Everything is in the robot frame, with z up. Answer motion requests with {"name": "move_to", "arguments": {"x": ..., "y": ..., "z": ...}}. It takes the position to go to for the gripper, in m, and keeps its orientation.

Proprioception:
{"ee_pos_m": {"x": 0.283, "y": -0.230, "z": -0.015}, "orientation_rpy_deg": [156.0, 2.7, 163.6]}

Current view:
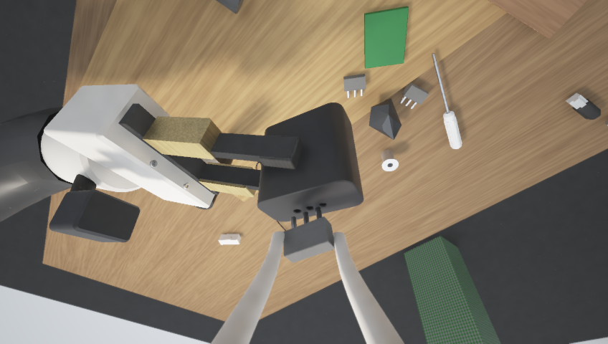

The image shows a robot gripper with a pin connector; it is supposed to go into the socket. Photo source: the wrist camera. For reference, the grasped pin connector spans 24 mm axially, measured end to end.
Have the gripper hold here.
{"name": "move_to", "arguments": {"x": 0.283, "y": -0.230, "z": -0.015}}
